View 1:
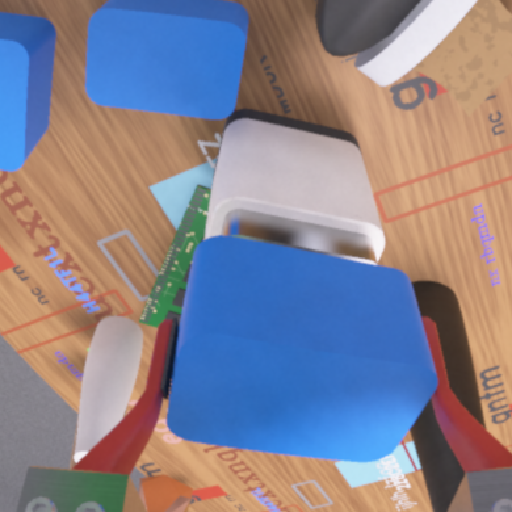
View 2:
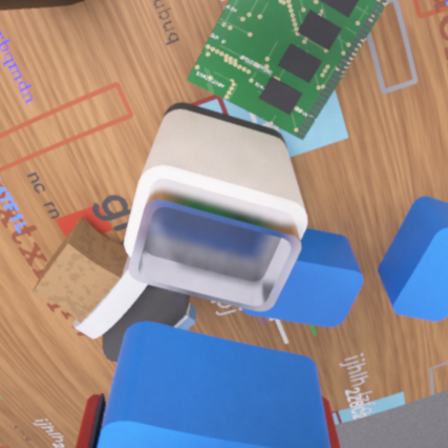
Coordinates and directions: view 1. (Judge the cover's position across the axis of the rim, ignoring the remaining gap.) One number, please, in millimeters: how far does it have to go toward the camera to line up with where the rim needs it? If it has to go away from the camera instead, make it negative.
-17.0 mm

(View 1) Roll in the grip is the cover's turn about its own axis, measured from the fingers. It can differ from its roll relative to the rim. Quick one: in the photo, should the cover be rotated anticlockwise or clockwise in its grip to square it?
It should be rotated anticlockwise in its grip.

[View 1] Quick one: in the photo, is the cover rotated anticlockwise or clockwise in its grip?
It's rotated clockwise in its grip.

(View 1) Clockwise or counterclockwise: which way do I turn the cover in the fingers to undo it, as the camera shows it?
counterclockwise
